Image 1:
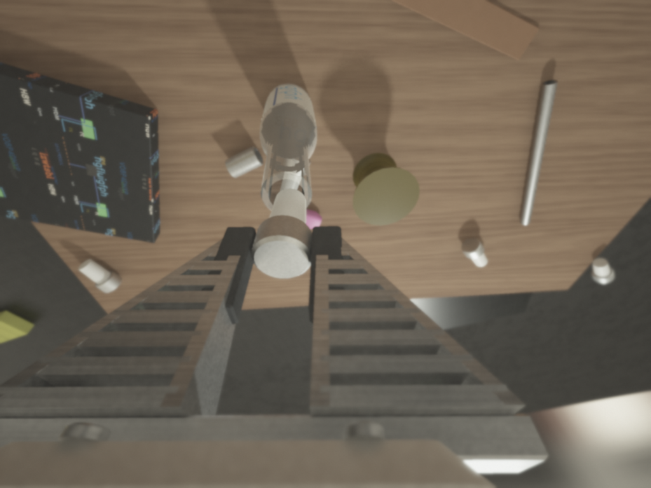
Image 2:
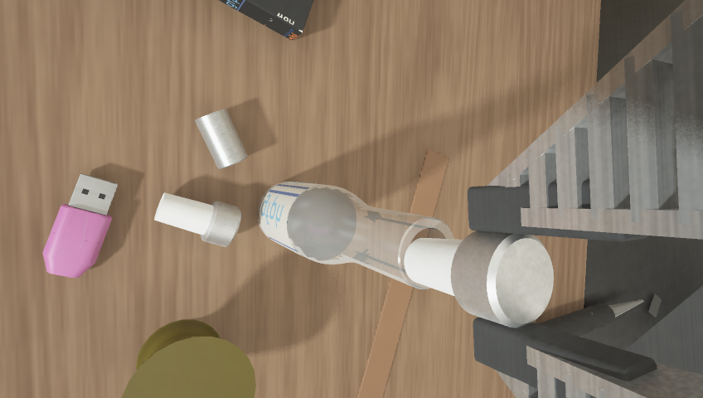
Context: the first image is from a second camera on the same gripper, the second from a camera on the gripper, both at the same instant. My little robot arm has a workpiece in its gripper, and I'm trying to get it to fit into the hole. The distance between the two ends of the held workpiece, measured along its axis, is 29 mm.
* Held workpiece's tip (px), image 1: [290, 201]
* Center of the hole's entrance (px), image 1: [286, 195]
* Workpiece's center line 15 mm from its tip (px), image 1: [286, 228]
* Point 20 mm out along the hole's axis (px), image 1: [285, 231]
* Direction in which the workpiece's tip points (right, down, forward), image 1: [0.00, -0.67, 0.74]
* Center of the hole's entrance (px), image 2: [428, 253]
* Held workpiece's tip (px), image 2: [422, 260]
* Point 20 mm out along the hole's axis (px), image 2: [493, 272]
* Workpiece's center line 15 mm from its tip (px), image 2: [468, 269]
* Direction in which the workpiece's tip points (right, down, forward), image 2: [-0.47, 0.02, 0.88]
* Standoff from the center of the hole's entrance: 0.6 mm
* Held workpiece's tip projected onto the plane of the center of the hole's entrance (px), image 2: [421, 259]
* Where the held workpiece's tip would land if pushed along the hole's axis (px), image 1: [290, 200]
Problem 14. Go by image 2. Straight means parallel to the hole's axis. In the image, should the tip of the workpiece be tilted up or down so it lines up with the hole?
up
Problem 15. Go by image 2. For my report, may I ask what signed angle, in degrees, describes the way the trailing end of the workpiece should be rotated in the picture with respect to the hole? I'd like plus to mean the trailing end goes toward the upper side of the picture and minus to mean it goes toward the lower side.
-4°
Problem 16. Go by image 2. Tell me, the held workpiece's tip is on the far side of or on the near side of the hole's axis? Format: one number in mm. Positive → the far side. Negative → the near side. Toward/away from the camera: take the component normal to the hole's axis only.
-1.7
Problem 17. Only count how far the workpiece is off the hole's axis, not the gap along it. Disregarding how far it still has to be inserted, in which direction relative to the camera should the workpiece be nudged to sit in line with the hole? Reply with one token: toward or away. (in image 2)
away
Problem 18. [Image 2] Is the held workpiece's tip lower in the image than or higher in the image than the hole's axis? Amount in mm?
Lower, 2.0 mm
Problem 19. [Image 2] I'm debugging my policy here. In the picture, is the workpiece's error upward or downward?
Downward
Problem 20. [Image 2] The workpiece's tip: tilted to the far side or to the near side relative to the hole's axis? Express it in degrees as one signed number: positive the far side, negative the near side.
2
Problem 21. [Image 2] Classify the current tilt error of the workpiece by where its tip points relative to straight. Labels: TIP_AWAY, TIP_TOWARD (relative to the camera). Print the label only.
TIP_AWAY
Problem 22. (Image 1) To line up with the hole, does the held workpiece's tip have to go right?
No
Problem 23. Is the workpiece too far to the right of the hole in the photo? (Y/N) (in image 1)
Y
